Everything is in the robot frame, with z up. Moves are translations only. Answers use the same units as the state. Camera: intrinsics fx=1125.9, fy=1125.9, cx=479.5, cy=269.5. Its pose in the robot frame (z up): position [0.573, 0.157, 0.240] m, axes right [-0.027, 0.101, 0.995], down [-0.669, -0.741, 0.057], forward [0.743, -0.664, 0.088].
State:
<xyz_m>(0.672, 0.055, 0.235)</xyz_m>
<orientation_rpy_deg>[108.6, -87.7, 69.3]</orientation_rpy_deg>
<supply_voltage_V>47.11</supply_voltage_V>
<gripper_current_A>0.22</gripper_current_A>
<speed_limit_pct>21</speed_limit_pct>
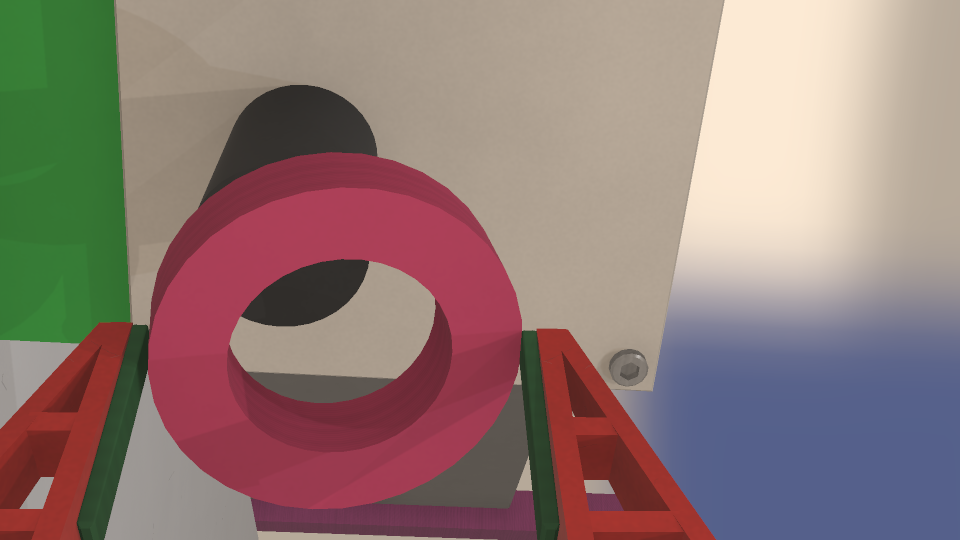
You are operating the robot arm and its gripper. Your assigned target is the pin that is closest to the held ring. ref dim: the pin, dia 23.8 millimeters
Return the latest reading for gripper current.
0.22 A
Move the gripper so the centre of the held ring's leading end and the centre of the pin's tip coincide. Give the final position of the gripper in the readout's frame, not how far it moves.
(0.681, 0.058, 0.228)
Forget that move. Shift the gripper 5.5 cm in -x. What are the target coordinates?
(0.617, 0.055, 0.235)
